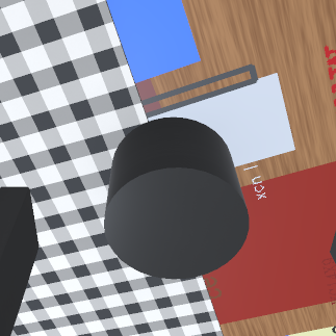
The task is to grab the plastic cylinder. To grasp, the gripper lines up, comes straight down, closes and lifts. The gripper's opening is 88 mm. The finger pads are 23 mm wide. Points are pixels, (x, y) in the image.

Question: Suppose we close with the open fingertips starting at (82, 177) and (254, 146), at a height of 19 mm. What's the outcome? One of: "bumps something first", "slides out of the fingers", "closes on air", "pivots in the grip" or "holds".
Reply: holds
